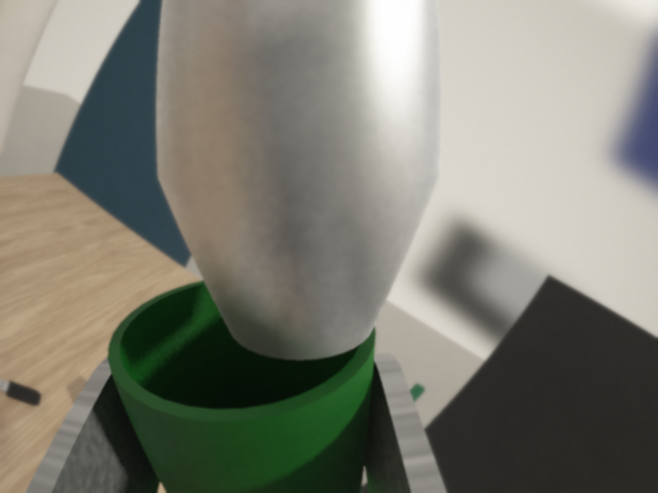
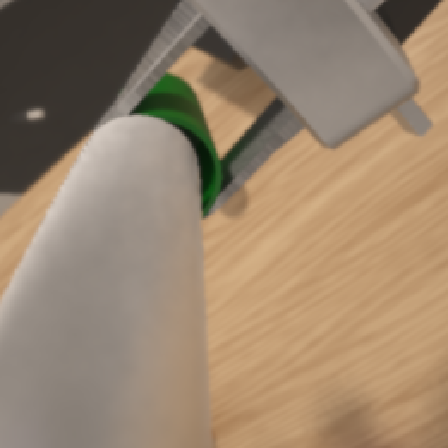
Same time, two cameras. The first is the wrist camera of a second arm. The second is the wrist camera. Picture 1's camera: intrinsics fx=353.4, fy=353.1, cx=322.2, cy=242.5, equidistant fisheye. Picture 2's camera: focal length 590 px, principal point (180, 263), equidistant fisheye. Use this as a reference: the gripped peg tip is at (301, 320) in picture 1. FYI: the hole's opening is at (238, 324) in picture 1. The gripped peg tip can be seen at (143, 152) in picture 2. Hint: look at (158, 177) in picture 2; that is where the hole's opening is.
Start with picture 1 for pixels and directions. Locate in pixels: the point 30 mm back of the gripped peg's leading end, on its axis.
(299, 36)
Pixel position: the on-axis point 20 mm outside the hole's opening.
(223, 154)
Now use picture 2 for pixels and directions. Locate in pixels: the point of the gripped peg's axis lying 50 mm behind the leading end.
(122, 240)
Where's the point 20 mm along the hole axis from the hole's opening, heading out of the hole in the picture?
(158, 205)
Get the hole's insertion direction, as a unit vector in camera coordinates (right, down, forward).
[-0.04, -0.45, 0.89]
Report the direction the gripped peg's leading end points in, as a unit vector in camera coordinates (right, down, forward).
[0.01, -0.47, 0.88]
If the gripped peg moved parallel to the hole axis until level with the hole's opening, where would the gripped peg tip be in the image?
(143, 150)
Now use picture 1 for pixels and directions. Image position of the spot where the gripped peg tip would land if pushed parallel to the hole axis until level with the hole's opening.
(301, 335)
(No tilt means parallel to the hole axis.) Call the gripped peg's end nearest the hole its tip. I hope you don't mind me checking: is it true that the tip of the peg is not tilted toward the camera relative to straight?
No
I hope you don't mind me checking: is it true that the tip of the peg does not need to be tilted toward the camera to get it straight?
Yes
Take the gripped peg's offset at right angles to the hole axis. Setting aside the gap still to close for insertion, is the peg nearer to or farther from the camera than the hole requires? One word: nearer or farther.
nearer
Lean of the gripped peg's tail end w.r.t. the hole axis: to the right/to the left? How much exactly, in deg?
Right, 1°
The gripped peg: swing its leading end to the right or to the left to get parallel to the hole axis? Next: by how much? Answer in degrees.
Right, 1°
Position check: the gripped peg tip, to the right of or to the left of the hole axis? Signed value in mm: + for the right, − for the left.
7
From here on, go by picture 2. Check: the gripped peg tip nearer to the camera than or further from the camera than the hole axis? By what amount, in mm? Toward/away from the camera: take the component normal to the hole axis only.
Nearer, 7 mm
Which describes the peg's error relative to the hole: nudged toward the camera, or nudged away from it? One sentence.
It's nudged toward the camera.
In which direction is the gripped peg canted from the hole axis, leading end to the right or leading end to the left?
Right
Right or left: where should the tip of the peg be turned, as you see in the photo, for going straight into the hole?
left
